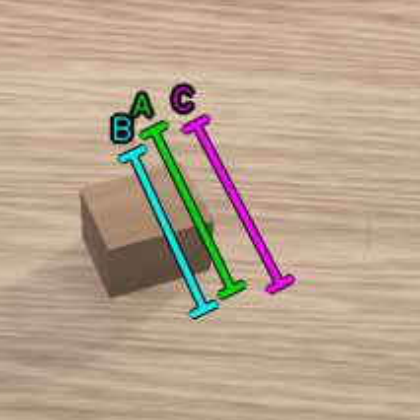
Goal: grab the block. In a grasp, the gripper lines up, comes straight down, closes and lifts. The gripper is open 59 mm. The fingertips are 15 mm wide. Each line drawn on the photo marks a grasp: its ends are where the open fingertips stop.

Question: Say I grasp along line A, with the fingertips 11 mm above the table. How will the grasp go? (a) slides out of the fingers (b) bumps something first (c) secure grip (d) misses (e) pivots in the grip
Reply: c
